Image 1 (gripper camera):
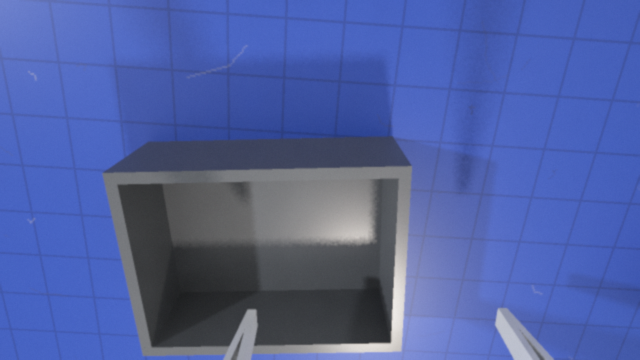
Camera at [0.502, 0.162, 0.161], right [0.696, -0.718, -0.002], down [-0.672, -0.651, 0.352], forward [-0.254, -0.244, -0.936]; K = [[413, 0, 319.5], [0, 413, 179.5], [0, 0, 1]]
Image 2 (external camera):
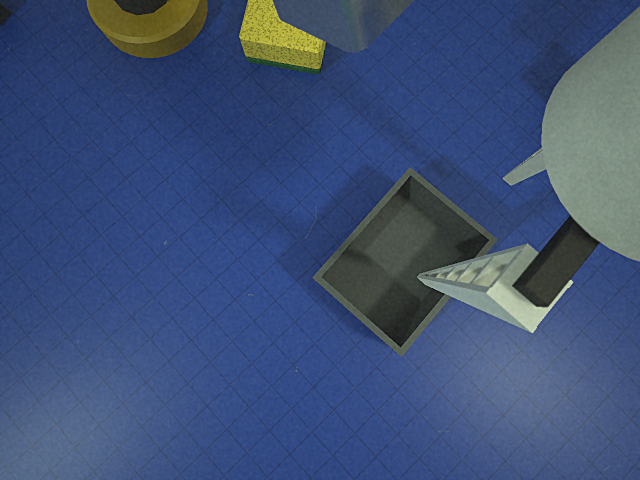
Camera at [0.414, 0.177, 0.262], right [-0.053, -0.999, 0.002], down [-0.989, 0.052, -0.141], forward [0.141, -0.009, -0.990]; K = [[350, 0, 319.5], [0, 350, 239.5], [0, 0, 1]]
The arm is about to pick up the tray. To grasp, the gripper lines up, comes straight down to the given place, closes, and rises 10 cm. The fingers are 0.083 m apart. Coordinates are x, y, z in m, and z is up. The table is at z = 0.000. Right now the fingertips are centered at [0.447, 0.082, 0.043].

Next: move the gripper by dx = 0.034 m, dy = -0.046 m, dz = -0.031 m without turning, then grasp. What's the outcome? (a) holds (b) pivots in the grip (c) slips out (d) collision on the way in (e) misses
d

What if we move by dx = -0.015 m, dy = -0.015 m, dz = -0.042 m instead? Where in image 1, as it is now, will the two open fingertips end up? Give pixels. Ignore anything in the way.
[273, 295] and [453, 294]

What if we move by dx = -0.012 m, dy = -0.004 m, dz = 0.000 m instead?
[244, 343] and [477, 342]

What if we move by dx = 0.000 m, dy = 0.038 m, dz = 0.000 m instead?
[167, 250] and [423, 248]

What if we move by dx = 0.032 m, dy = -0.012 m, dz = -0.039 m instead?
[341, 228] and [538, 227]

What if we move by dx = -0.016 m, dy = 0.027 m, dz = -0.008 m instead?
[174, 286] and [405, 285]
